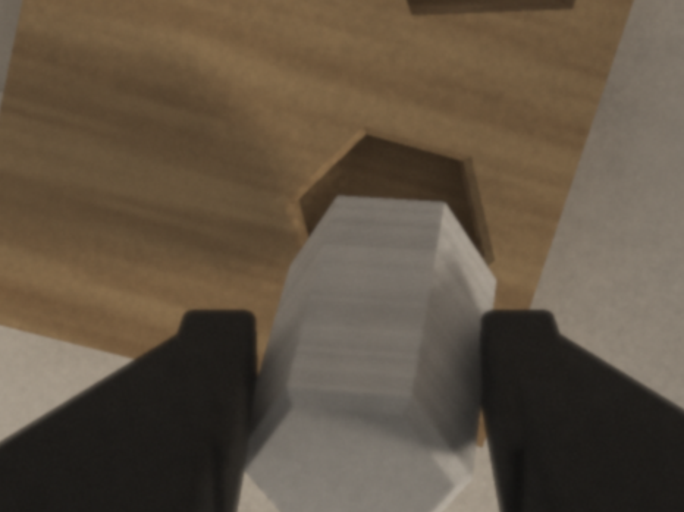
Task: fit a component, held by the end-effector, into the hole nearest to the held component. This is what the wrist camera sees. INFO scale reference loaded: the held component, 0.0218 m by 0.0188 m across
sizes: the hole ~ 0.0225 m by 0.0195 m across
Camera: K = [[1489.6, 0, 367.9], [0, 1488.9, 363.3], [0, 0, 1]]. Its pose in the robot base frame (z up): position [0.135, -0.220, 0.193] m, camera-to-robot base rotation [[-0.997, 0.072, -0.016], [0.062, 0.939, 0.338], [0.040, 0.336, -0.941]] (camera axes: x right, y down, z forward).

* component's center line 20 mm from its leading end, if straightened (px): [405, 325]

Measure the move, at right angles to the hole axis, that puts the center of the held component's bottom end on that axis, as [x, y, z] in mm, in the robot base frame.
[-0.3, -0.8, 0.0]

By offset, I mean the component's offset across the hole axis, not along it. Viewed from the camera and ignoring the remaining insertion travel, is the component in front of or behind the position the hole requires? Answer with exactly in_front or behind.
behind

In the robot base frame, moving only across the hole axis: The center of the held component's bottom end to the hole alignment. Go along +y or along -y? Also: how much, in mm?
1 mm -y

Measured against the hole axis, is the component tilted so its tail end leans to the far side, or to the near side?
far side

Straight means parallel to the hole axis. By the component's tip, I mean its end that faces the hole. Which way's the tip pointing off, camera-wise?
Toward the camera.
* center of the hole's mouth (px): [390, 232]

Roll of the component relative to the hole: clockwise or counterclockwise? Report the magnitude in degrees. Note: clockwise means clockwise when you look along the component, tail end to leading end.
16° counterclockwise

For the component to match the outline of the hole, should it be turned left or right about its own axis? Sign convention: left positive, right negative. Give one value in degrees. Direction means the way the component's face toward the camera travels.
-16
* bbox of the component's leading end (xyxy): [309, 199, 478, 328]

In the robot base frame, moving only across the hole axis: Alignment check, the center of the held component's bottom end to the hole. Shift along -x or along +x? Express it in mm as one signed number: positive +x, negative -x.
0

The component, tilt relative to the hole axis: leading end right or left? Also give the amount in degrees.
14° right

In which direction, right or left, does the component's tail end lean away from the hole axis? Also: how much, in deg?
14° left
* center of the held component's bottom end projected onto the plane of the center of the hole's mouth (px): [388, 239]

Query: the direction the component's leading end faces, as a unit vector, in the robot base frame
[-0.20, -0.36, -0.91]
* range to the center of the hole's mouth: 16.7 cm
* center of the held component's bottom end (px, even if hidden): [393, 266]
